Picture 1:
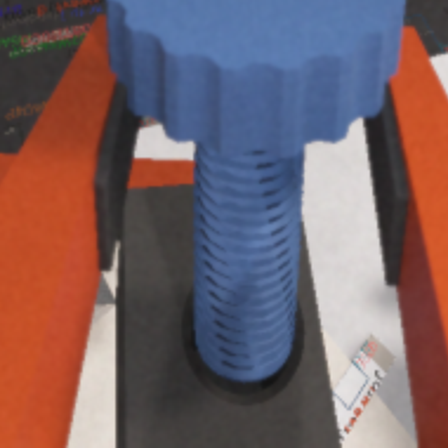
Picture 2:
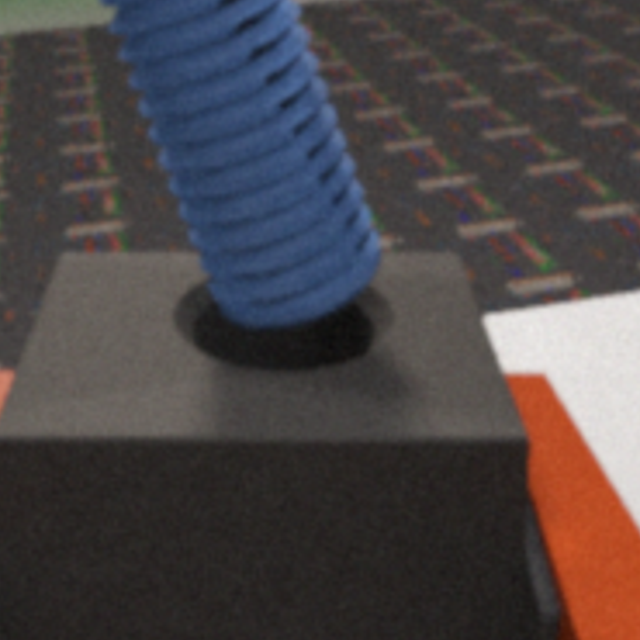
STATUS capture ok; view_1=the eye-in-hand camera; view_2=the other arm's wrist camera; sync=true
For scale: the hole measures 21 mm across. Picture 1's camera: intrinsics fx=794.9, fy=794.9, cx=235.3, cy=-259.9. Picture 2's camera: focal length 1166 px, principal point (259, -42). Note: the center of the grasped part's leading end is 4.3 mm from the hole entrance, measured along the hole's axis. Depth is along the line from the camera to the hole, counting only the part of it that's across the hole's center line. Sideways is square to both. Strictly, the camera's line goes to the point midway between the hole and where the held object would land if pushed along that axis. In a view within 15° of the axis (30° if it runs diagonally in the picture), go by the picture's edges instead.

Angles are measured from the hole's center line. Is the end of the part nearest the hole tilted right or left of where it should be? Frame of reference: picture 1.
right

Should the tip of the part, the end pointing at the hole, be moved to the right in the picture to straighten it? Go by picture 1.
No

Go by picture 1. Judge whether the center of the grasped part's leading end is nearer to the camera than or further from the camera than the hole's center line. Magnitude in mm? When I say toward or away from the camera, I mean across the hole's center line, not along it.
1.9 mm nearer

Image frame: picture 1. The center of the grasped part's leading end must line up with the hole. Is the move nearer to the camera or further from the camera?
Further

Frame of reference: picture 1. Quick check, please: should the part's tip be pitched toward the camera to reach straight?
No

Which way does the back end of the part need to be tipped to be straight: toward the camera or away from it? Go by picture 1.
The back end needs to be tipped toward the camera.
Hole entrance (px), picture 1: (243, 326)
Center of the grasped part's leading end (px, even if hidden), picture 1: (244, 330)
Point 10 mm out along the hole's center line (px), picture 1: (249, 309)
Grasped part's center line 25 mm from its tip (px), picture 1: (247, 237)
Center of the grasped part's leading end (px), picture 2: (300, 279)
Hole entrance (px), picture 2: (283, 313)
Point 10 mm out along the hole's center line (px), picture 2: (283, 230)
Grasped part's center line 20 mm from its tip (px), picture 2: (243, 122)
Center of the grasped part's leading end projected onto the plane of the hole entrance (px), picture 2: (300, 315)
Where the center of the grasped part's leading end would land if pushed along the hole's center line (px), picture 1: (241, 338)

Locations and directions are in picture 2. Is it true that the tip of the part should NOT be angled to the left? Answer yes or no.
no

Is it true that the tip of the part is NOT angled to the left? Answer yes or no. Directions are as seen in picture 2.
yes
